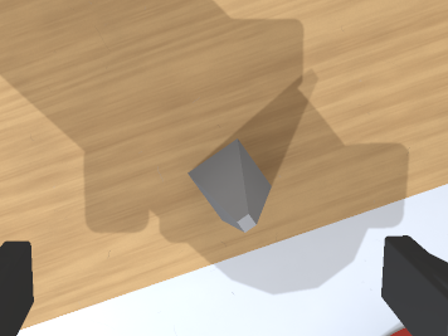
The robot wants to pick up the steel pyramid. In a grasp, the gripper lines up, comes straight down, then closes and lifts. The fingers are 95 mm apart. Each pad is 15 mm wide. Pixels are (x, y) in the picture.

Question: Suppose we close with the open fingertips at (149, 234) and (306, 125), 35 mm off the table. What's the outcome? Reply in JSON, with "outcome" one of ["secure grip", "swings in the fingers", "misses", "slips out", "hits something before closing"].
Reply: {"outcome": "secure grip"}
